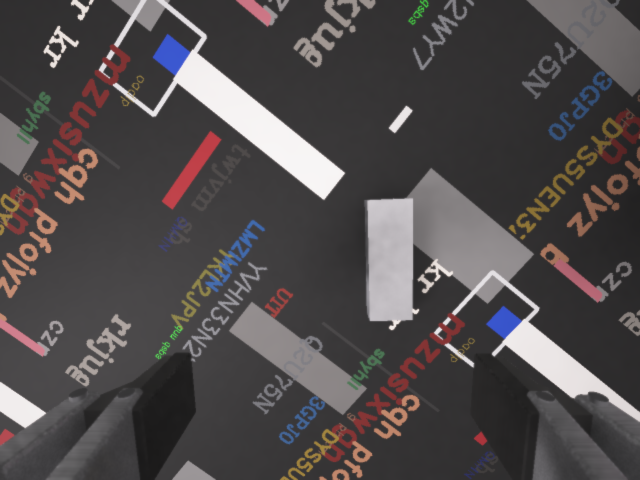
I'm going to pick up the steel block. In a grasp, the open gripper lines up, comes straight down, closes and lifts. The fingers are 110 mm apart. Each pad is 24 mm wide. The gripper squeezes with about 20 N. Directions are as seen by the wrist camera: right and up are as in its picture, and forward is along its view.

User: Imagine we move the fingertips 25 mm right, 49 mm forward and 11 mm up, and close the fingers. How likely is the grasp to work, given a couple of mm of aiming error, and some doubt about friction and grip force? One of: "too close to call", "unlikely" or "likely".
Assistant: likely

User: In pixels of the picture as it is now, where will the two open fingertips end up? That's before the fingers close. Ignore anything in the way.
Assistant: (274, 321) and (470, 321)

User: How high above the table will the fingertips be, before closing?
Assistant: 6 mm
